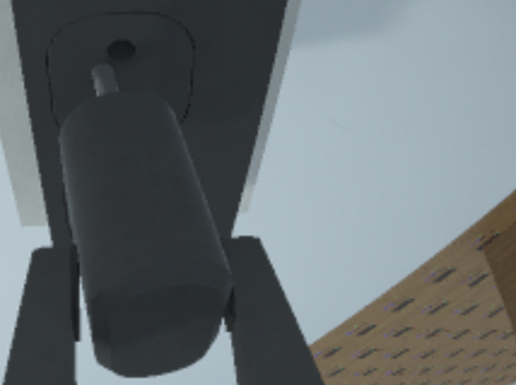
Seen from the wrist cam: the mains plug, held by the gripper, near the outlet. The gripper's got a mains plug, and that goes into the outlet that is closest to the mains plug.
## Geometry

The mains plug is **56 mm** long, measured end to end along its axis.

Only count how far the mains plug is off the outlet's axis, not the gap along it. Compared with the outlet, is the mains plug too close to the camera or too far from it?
Too far
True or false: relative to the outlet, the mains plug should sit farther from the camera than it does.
False
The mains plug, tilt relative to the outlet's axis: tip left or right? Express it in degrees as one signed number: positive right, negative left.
-7
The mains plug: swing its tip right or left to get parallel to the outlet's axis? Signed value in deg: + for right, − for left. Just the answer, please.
+7
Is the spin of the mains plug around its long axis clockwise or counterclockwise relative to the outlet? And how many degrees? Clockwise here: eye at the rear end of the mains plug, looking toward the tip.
0°
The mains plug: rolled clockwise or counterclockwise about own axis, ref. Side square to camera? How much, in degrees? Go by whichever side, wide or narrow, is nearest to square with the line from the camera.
clockwise, 9°
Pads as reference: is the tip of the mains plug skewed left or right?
left
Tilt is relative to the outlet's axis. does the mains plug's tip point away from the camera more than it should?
yes
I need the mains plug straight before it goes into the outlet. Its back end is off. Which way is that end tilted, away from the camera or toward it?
Toward the camera.
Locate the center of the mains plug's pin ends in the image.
(103, 104)
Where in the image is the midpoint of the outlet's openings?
(121, 84)
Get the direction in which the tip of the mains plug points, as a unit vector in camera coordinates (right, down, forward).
[-0.18, -0.74, 0.65]
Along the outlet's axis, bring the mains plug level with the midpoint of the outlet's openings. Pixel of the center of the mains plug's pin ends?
(102, 98)
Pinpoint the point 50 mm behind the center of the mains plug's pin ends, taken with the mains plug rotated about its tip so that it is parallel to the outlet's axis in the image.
(120, 315)
